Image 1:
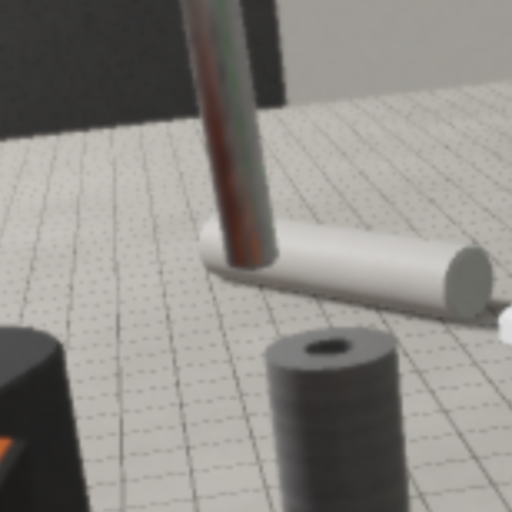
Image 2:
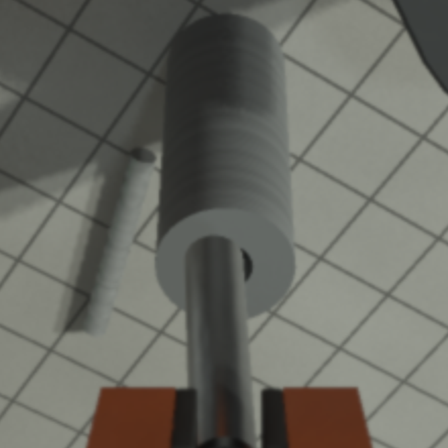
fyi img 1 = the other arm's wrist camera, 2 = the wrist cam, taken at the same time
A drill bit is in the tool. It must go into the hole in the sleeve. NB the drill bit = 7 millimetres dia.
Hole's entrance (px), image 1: [330, 347]
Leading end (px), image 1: [253, 265]
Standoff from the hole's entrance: 15.1 mm
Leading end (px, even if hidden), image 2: [213, 256]
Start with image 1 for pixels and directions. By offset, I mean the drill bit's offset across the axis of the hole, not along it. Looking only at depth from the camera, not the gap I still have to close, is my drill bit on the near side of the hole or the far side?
It's on the near side.
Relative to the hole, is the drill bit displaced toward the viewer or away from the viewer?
Toward the viewer
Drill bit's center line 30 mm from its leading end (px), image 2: [221, 418]
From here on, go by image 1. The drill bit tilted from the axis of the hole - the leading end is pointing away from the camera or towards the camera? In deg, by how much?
Towards, 1 degree
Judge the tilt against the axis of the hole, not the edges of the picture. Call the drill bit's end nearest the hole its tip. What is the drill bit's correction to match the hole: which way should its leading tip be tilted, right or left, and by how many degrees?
Left, 3 degrees
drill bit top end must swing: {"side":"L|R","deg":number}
{"side":"R","deg":3}
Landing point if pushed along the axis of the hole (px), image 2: [214, 186]
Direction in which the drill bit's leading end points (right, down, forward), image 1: [0.14, 0.93, 0.35]
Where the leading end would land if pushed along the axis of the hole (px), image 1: [266, 374]
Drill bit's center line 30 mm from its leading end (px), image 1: [214, 28]
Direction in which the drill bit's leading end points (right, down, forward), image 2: [-0.04, -0.62, 0.79]
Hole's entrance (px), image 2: [225, 266]
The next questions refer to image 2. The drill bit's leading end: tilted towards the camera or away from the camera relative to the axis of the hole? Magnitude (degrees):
Away, 2 degrees
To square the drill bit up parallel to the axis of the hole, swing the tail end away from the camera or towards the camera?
Away
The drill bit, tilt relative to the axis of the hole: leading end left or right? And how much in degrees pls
Left, 2 degrees
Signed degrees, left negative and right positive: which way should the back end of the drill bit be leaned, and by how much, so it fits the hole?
-2°
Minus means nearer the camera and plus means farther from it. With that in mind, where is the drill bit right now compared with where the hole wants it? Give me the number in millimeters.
-12.6 mm
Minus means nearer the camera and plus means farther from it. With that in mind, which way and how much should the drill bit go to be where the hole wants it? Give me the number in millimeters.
+12.6 mm
